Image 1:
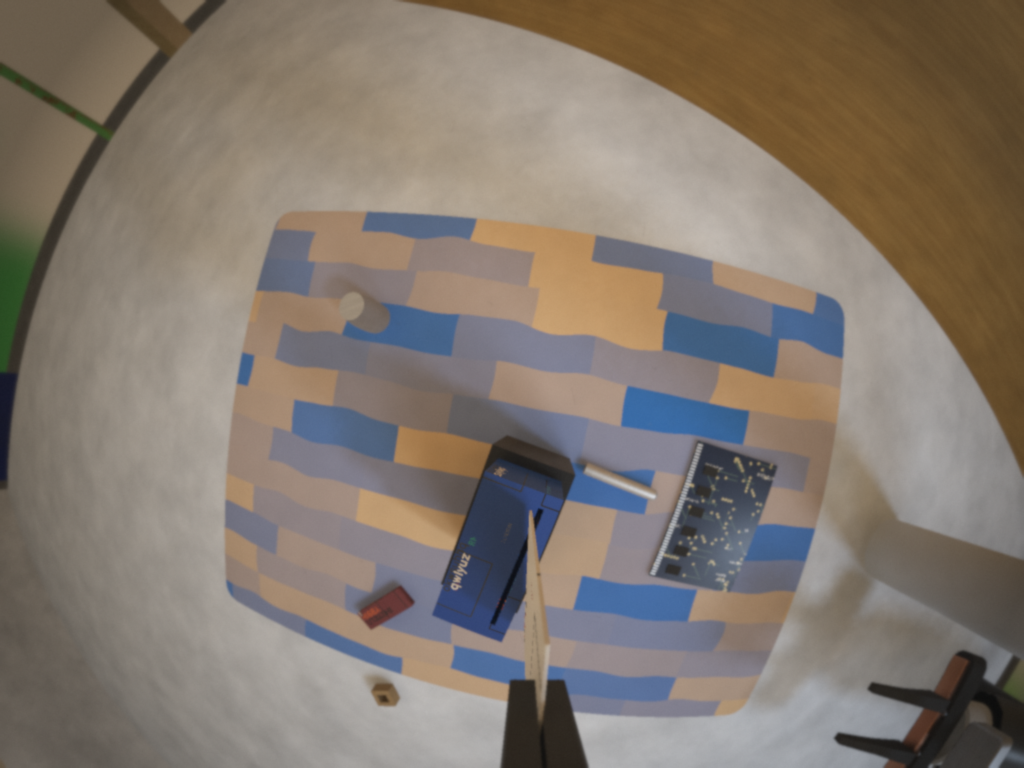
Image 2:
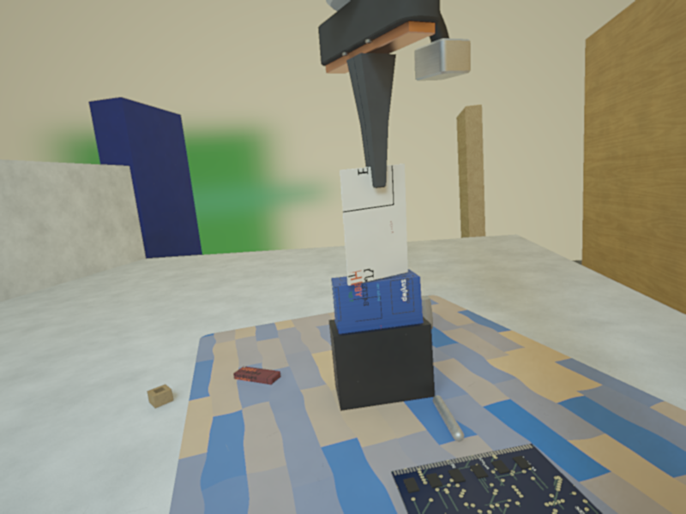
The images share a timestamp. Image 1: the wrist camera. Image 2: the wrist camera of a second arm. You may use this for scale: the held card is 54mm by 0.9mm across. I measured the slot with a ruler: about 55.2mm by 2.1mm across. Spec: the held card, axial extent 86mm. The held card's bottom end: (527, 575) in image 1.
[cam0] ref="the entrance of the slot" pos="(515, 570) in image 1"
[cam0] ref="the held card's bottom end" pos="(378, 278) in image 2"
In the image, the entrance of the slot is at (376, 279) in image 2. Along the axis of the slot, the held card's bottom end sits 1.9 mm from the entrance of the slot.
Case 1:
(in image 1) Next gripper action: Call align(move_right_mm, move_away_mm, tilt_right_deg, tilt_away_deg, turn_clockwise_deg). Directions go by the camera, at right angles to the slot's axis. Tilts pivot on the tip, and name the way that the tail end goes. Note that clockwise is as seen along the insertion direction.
align(-5.1, -0.1, -5, -1, 18)
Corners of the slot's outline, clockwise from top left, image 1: (537, 508), (543, 510), (494, 624), (489, 623)
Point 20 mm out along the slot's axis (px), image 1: (510, 592)
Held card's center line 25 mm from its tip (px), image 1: (529, 606)
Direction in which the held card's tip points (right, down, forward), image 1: [0.01, 0.03, 1.00]
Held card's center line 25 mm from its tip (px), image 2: (377, 247)
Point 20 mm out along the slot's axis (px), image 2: (374, 255)
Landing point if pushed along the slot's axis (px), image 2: (379, 280)
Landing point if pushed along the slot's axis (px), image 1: (528, 573)
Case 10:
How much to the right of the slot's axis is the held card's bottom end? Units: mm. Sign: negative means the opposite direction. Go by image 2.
1.8
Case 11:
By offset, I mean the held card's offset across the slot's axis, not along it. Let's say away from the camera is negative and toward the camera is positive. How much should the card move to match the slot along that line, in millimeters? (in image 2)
-4.8 mm
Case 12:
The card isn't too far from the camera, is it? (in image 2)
No, it isn't.
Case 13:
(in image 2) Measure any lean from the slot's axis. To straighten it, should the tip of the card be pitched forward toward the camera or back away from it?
The tip should be pitched forward toward the camera.
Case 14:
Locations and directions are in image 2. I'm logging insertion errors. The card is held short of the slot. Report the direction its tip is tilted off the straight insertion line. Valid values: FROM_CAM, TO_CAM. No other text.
FROM_CAM
